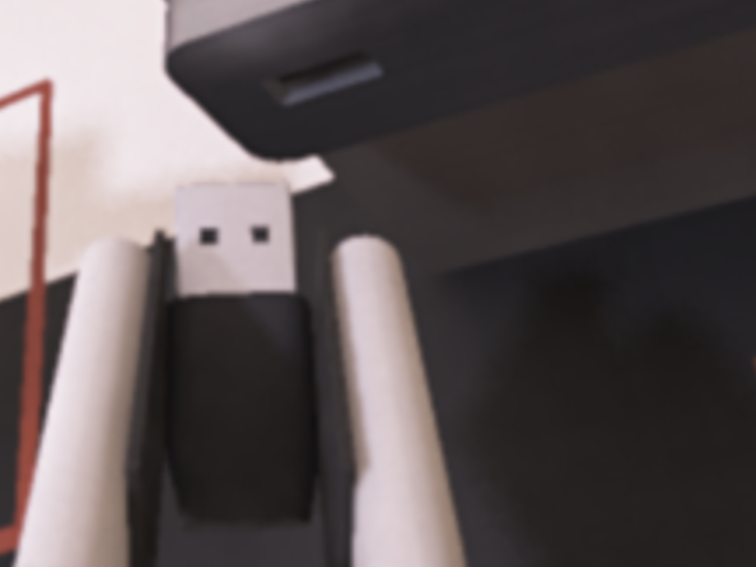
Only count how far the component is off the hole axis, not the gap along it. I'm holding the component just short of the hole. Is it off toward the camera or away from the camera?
It's off away from the camera.
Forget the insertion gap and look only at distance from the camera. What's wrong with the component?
Too far from the camera.
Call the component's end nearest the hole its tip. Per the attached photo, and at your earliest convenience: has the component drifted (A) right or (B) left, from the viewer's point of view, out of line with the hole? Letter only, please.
B
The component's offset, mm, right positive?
-9.7 mm
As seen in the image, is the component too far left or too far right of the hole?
Too far left
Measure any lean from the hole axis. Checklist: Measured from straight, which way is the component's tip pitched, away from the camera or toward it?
The tip is pitched 12.1° toward the camera.
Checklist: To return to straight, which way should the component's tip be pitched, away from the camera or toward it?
The tip should be pitched 12.1° away from the camera.
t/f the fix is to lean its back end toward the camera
true
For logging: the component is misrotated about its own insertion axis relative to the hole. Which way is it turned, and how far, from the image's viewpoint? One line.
clockwise 29.7 degrees
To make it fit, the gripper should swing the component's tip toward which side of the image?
Right
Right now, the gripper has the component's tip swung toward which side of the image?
Left
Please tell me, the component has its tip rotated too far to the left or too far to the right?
Too far to the left.
